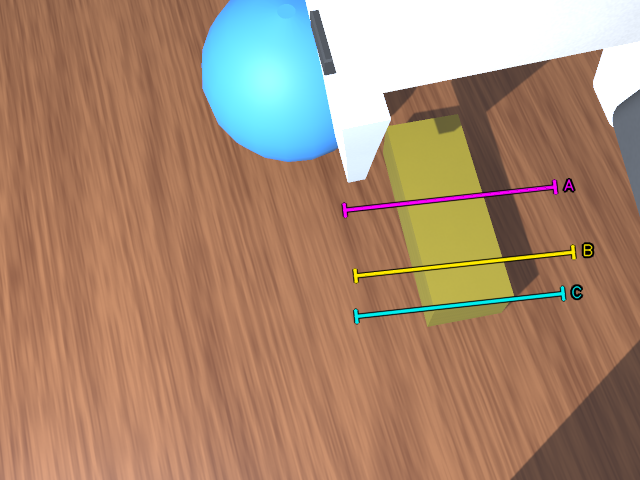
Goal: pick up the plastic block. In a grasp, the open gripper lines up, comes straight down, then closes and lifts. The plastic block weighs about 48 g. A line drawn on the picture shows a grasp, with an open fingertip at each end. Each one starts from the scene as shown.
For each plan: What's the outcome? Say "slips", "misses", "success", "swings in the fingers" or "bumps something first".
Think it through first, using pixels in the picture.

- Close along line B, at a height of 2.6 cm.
Open fingertips: (355, 275) and (573, 252)
Way in: clear.
Between the pads: nothing. They close 0.4 cm short of it.
Answer: misses

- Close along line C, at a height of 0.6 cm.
Open fingertips: (356, 316) and (563, 293)
Way in: clear.
The fingers overlap it by 1.6 cm from their tips.
Width at the pads: 3.0 cm
Once gripped, the pads press on it head-on.
Weight: about 48 g
Center of mass: (442, 218), 3.6 cm horizontally from the middle of where it's gripped
The pads can hold that.
Answer: success
